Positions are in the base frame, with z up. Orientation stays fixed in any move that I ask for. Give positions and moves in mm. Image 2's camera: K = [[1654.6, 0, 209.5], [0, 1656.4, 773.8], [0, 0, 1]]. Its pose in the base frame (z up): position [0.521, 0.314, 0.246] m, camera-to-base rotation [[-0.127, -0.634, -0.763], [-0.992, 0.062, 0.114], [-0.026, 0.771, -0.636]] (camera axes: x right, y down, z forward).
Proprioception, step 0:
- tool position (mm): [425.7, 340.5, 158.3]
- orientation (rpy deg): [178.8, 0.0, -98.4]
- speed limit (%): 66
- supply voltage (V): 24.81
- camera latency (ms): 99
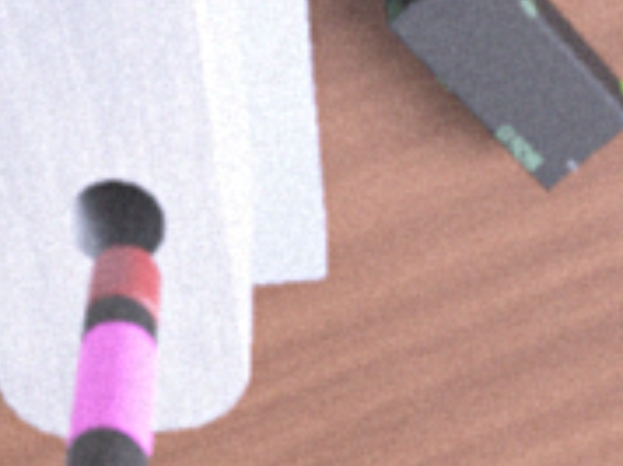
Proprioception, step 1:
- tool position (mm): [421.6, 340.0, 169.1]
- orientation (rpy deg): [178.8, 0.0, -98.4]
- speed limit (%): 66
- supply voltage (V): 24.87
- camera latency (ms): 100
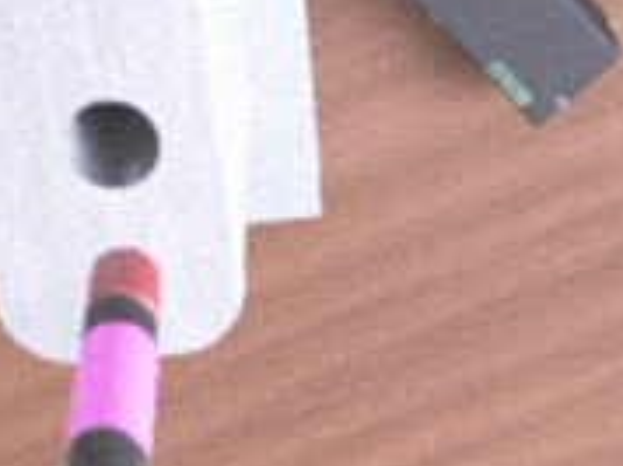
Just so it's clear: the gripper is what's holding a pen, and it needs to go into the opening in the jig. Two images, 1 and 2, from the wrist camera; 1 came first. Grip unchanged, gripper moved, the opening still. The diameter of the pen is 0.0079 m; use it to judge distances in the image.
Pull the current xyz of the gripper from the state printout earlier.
[421.6, 340.0, 169.1]
